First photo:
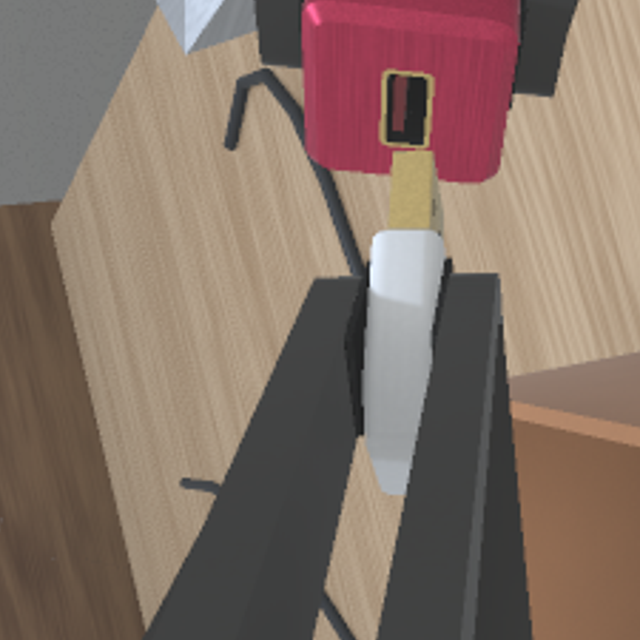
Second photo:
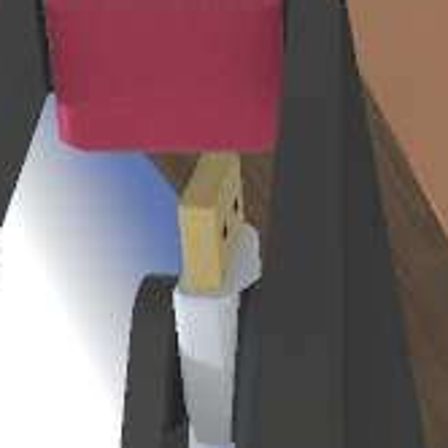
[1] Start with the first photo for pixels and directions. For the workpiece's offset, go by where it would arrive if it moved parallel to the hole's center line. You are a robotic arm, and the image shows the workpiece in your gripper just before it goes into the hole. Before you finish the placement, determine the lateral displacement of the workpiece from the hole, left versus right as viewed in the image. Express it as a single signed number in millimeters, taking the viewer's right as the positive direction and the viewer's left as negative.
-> +2.2 mm
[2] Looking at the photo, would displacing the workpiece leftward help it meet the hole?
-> Yes
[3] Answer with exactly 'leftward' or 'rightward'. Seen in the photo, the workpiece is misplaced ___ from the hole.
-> rightward
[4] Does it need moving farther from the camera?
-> Yes.
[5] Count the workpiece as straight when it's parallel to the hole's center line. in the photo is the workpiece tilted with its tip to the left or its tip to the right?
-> left
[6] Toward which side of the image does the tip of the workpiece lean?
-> Left
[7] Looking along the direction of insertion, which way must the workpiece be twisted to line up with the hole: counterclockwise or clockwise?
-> clockwise
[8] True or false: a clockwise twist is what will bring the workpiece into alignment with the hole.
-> True
